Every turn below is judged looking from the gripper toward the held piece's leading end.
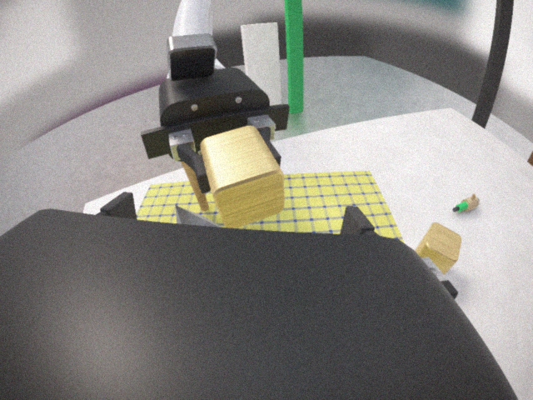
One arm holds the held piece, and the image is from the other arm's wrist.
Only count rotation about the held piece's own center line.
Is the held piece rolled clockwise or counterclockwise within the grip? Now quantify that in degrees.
Clockwise, 8°
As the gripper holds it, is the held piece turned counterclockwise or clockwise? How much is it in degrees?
Clockwise, 8°
